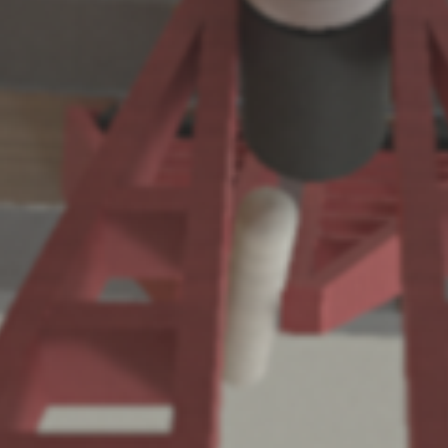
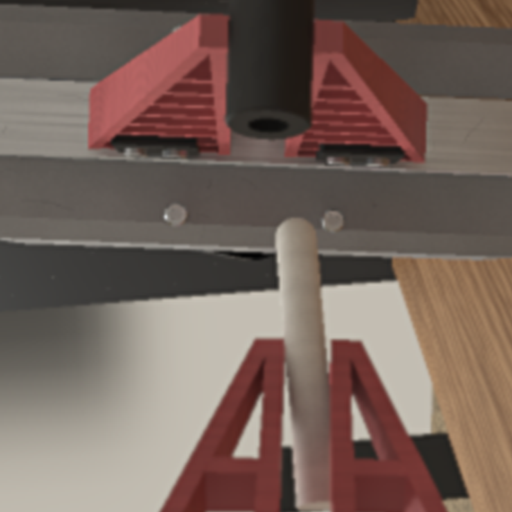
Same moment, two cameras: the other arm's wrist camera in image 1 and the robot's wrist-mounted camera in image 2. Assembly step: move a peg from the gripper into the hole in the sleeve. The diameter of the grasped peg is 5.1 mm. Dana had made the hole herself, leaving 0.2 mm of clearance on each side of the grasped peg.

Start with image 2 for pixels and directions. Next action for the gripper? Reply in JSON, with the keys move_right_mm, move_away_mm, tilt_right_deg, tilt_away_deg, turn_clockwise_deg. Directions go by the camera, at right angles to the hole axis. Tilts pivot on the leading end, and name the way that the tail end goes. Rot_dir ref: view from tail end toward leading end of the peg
{"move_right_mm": -3.7, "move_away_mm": 0.9, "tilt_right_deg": -5, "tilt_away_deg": 8, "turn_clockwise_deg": 0}
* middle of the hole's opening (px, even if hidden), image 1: (313, 124)
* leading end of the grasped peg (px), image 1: (269, 205)
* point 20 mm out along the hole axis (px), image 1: (312, 258)
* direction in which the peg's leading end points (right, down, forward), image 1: [0.10, -0.54, -0.84]
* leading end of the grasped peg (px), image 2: (294, 219)
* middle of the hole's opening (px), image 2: (268, 125)
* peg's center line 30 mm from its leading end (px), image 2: (314, 447)
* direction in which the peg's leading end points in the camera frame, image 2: [-0.08, -0.92, 0.38]
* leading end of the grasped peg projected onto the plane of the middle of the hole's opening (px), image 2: (296, 123)
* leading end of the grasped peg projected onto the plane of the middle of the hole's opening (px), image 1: (267, 113)
